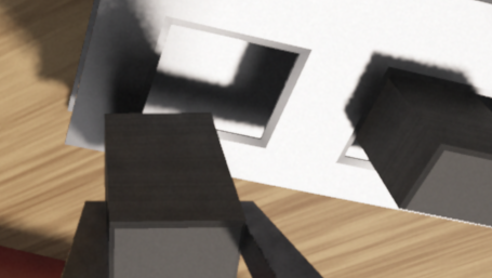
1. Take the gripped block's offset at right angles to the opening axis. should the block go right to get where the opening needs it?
yes

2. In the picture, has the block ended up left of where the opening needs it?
Yes

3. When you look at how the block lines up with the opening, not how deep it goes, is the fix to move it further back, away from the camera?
No

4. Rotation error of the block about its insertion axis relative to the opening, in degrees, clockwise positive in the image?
-13

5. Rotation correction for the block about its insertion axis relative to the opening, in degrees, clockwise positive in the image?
+13
